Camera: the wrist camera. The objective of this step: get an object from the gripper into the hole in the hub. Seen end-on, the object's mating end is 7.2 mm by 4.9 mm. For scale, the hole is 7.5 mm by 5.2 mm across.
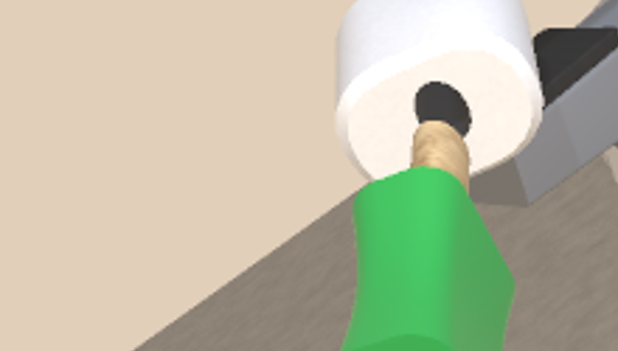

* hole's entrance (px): [442, 112]
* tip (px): [441, 149]
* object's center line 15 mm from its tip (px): [435, 247]
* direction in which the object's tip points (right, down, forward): [0.08, -0.66, 0.75]
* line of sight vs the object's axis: 34°
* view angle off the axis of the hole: 31°
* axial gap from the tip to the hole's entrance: 9.3 mm
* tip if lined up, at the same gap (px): [447, 164]
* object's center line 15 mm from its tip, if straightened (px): [450, 244]
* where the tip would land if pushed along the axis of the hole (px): [436, 98]
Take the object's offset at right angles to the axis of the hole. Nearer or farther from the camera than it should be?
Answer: nearer
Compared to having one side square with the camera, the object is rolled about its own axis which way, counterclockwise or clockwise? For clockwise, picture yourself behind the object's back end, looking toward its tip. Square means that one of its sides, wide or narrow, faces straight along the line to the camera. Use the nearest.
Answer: counterclockwise
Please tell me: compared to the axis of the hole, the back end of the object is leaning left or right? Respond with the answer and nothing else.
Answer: left
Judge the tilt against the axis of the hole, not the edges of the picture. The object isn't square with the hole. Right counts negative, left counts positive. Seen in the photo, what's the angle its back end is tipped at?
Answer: 5°
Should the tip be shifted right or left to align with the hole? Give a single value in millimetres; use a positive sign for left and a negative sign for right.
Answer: -0.4
